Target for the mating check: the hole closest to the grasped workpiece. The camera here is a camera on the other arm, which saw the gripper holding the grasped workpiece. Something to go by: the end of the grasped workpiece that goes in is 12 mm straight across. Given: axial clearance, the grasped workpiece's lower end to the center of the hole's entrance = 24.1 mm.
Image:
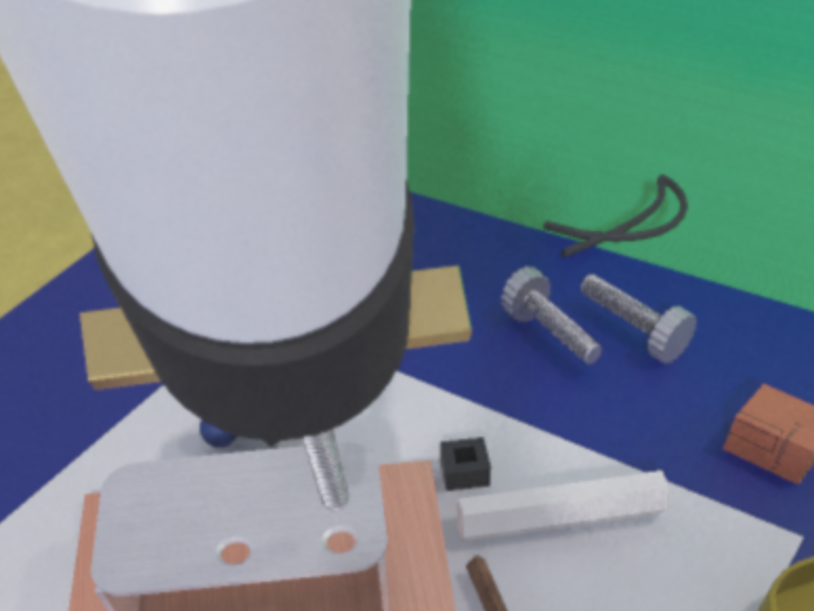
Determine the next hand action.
Swing the grasped workpiece's tail end 3 degrees to the right and 7 degrees further from the camera, pivoting on its tip. Shift the grasped workpiece 0.9 mm to the left. Then guide it straight in.
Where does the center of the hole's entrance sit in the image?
x=340, y=540
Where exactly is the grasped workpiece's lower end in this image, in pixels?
x=335, y=499
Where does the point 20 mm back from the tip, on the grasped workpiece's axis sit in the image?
x=327, y=467
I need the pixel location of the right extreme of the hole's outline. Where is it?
x=355, y=537
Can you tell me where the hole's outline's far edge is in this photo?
x=338, y=528
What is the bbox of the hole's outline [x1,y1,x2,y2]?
[325, 528, 355, 551]
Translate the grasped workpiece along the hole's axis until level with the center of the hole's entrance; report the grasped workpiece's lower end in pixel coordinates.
x=342, y=539
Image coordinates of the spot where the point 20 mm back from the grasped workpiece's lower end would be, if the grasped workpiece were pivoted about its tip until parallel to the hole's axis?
x=329, y=462
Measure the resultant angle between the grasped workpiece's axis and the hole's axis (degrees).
8
